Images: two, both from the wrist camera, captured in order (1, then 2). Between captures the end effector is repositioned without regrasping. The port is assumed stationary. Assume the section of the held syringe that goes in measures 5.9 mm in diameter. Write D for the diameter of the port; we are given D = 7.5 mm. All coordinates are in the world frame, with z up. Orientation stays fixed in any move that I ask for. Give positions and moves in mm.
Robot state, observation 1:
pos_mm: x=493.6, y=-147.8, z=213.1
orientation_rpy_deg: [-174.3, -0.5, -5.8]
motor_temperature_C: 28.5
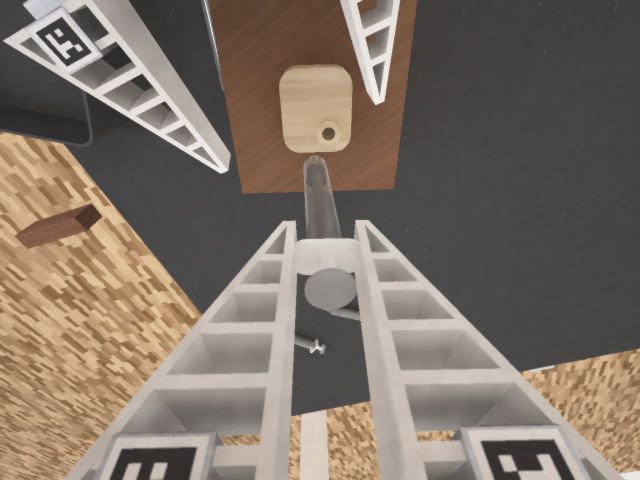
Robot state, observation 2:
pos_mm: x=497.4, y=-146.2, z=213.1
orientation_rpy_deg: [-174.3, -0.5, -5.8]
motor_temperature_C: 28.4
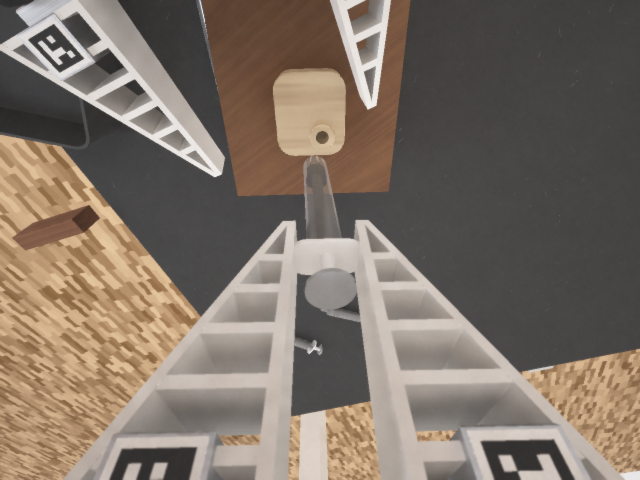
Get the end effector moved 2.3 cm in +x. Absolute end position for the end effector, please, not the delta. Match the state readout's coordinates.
x=520.4, y=-146.2, z=213.1
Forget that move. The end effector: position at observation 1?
x=493.6, y=-147.8, z=213.1
